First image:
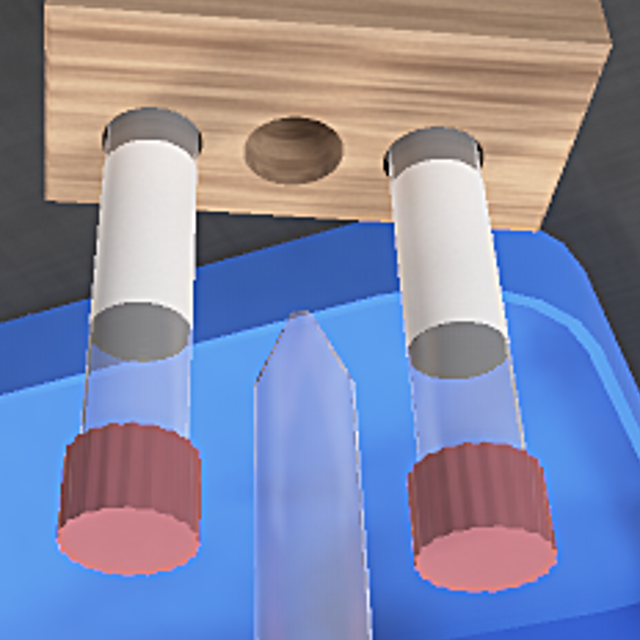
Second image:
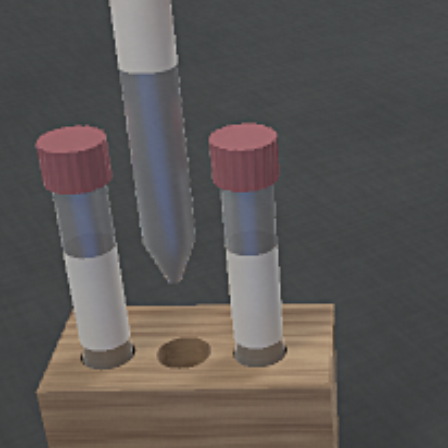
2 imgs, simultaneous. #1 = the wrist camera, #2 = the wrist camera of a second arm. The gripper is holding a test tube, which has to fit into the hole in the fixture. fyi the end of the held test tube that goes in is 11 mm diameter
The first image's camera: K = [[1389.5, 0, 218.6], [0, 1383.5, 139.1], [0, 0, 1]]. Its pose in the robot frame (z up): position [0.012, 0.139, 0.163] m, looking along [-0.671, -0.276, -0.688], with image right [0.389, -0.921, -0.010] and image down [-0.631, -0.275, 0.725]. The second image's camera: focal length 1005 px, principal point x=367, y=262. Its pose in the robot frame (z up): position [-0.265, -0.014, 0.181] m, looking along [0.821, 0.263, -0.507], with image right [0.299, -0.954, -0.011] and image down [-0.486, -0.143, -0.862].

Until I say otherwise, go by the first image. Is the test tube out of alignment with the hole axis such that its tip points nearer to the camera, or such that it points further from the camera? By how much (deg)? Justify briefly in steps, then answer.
If it were straight, the test tube would be seen about 54° from end-on
It's seen about 51° from end-on
Its back end leans 54 - 51 = 3° nearer to the camera, so its tip points further from the camera
=> 3° further

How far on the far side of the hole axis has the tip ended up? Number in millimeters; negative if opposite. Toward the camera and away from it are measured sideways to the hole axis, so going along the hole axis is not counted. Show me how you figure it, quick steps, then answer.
The first image: tip at x=301, y=317, hole at x=293, y=151
The second image: tip at x=174, y=280, hole at x=184, y=352
Let g be the gap along the axis, d the offset away from the first image's camera, and s the offset to the right in the first image
s ≈ 0.2 mm
In the first image it looks 19.0 mm out along the axis: 0.73 g + 0.68 d = 19.0
In the second image it looks 15.5 mm out along the axis: 0.82 g - 0.57 d - 0.04 s = 15.5
Solving: g = 22.0 mm, d = 4.4 mm
=> +4.4

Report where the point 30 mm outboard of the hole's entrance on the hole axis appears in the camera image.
x=300, y=355

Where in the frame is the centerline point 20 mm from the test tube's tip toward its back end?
x=307, y=469

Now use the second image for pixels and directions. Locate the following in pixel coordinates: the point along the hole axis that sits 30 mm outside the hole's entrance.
x=169, y=237

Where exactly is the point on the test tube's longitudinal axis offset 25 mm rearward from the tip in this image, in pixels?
x=161, y=171

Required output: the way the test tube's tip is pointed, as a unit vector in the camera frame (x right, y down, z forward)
[0.02, 0.88, 0.47]

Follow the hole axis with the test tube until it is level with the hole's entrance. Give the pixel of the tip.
x=185, y=363

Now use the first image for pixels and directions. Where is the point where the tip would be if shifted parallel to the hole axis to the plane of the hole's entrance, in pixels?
x=296, y=175

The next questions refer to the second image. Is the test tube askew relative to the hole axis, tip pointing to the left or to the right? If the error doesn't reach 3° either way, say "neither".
neither

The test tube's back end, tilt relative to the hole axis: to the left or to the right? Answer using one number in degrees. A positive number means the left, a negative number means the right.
0
